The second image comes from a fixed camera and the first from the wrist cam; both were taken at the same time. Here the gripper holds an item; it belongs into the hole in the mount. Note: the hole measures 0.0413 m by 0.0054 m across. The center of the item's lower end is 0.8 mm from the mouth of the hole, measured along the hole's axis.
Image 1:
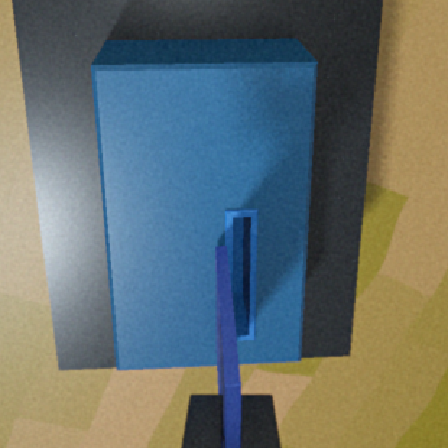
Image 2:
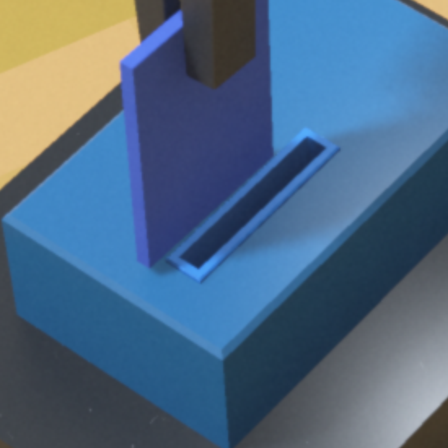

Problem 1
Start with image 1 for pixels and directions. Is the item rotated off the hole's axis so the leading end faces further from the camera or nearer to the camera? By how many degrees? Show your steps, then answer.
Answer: Leading end at [221, 303]
50 mm back along its center line: [231, 435]
If it were straight, that would be at [234, 440]
The difference has a component of 5.6 px nearer to the camera
At about 3.4 px/mm, that's 5.6 / 3.4 = 1.6 mm
Its tail end leans asin(1.6 / 50) = 2° that way, so its leading end points further from the camera
So: 2 degrees further
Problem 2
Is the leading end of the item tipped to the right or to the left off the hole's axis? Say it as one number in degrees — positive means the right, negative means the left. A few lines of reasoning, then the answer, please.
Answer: Leading end at [221, 303]
50 mm back along its center line: [231, 435]
If it were straight, that would be at [234, 440]
The difference has a component of 2.9 px to the left
At about 4.53 px/mm, that's 2.9 / 4.53 = 0.6 mm
Its tail end leans asin(0.6 / 50) = 1° that way, so its leading end points to the right
So: 1
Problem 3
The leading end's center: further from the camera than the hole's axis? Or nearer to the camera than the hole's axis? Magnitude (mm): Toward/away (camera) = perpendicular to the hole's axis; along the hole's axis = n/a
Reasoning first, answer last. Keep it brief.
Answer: Image 1: leading end at [221, 303], hole at [241, 279]
Image 2: leading end at [206, 208], hole at [253, 201]
Let g be the gap along the axis, d the offset away from image 1's camera, and s the offset to the right in image 1
s ≈ -6.8 mm
In image 1 it looks 6.2 mm out along the axis: 0.56 g + 0.83 d + 0.03 s = 6.2
In image 2 it looks -0.9 mm out along the axis: 0.65 g - 0.62 d - 0.44 s = -0.9
Solving: g = 0.8 mm, d = 7.2 mm
So: 7.2 mm further
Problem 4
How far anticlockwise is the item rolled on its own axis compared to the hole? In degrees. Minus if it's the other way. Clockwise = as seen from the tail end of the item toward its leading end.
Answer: 0
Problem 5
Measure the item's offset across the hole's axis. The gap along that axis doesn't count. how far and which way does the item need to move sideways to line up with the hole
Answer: 6.8 mm right
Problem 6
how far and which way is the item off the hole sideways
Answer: 6.8 mm left
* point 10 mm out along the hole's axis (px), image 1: [244, 299]
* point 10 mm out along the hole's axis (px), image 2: [252, 169]
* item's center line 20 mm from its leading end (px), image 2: [202, 141]
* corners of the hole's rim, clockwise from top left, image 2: [178, 257], [307, 135], [327, 147], [198, 269]
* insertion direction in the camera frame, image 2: [0.02, 0.57, 0.82]
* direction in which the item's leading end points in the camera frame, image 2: [0.01, 0.60, 0.80]
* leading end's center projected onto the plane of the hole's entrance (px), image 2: [206, 211]
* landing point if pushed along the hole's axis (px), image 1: [221, 302]
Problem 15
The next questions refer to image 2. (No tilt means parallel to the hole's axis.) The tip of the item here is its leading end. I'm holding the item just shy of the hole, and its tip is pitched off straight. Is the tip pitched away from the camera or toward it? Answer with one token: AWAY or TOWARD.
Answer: TOWARD
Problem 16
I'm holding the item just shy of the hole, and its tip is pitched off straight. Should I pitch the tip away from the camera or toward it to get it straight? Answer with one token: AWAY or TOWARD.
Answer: AWAY
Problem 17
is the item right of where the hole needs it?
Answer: no
